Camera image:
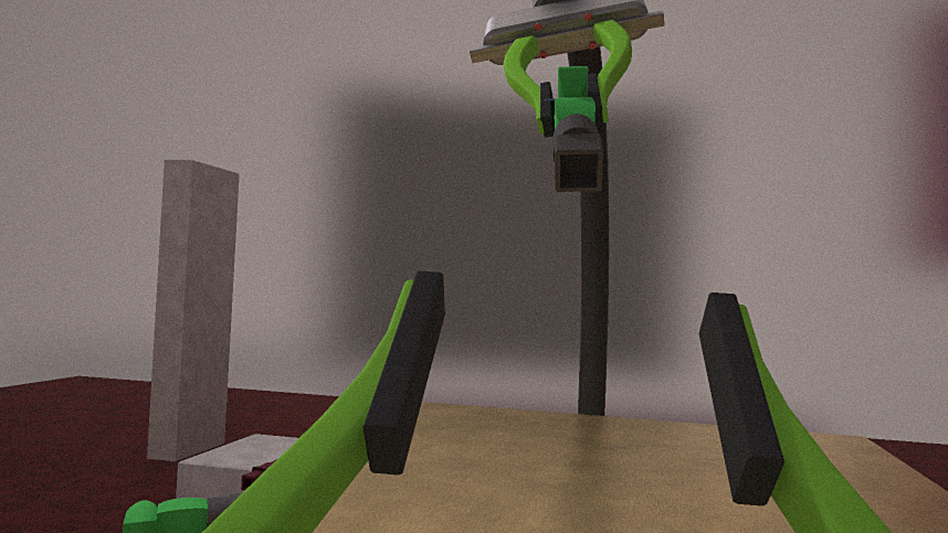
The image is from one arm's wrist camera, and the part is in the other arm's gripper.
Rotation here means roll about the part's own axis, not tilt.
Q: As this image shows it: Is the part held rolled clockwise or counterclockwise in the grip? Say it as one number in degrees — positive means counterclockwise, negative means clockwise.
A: -10

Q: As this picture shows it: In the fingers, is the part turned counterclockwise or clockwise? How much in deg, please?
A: 10° clockwise

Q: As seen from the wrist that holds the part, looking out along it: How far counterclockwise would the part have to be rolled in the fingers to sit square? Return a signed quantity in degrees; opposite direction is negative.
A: -10

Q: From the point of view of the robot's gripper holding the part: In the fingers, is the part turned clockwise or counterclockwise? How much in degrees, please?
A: 10° counterclockwise
